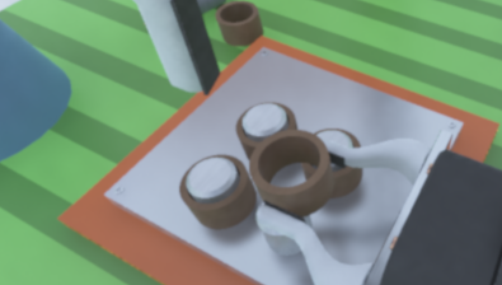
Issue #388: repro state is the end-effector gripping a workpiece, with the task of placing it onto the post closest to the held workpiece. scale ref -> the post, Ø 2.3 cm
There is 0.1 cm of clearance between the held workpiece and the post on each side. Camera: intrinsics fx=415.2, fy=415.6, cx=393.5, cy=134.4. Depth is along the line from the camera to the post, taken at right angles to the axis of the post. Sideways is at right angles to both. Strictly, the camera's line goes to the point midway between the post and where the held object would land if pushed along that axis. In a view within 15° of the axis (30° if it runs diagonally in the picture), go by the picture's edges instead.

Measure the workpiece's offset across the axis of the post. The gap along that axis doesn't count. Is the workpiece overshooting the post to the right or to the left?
right

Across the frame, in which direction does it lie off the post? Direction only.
right

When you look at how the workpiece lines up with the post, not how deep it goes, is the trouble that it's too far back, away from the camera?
Yes
